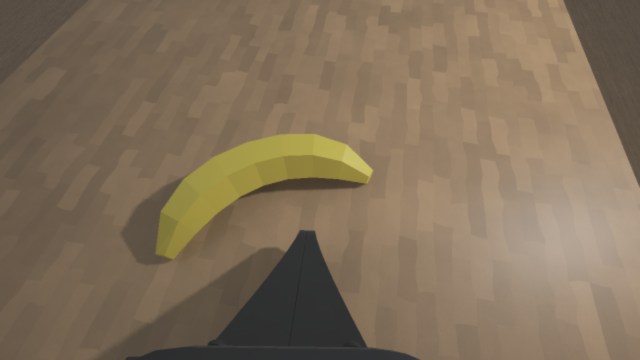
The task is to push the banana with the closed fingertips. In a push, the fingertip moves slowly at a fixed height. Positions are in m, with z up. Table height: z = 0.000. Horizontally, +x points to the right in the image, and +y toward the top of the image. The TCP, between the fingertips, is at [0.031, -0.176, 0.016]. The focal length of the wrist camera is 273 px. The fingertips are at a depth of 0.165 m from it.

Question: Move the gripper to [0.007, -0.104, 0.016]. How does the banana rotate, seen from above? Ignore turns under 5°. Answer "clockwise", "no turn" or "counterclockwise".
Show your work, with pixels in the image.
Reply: The push goes from [307, 235] to [277, 139].
In the image, it goes mostly up.
The center of mass is at [259, 175].
The push's line passes right of the center of mass.
Pushing up, right of the center of mass, turns it counterclockwise.
Answer: counterclockwise

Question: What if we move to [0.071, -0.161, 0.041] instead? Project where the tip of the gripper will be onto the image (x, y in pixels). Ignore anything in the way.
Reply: [377, 193]
